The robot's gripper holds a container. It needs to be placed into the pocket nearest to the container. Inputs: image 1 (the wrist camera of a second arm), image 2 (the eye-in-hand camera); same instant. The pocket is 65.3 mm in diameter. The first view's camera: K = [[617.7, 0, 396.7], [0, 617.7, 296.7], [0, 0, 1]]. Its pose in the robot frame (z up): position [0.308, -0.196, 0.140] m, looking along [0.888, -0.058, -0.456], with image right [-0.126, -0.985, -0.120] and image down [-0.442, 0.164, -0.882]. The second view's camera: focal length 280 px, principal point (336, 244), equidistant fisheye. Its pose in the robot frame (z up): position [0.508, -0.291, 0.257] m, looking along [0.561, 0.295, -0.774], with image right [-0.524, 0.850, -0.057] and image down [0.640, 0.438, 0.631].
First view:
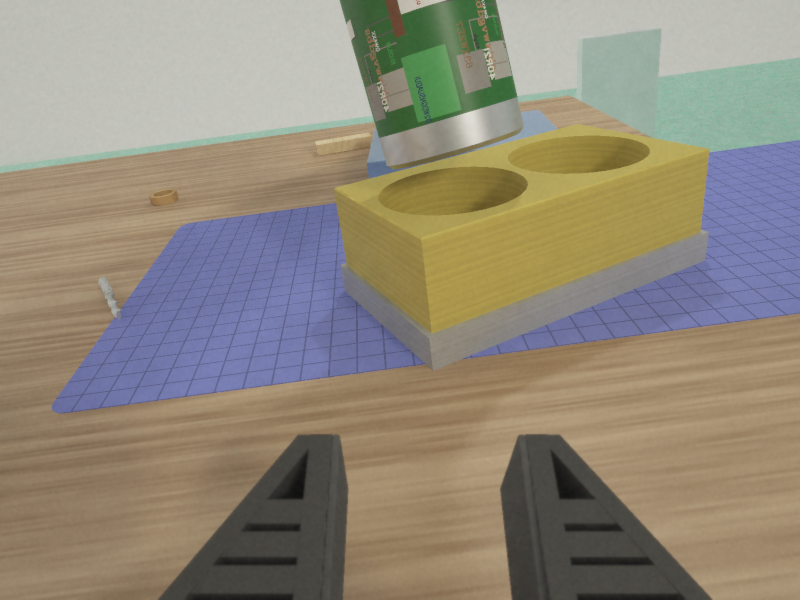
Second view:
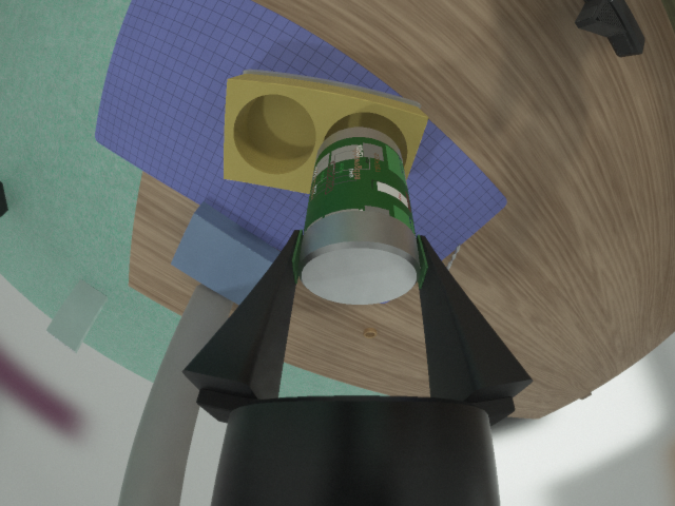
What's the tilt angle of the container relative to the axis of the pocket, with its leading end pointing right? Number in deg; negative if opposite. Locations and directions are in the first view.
10.0
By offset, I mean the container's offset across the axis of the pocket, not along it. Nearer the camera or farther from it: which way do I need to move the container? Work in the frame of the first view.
Nearer the camera.
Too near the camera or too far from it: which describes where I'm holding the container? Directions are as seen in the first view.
Too far from it.
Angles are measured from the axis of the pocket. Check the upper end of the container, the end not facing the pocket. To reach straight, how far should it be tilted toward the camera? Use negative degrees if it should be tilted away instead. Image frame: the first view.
10.8°
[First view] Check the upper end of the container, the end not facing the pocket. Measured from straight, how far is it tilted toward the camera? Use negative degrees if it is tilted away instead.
-10.8°
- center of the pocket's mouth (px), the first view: (451, 188)
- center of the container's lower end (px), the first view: (455, 150)
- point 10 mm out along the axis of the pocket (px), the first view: (450, 166)
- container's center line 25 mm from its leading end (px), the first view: (440, 91)
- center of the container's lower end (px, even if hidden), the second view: (358, 162)
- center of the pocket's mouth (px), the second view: (364, 153)
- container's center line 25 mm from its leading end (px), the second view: (359, 185)
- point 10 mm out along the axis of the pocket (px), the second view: (365, 158)
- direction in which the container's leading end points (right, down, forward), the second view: [0.05, -0.81, 0.59]
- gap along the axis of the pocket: 16 mm
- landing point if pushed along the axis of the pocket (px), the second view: (358, 154)
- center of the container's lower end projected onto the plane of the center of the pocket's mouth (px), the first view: (458, 185)
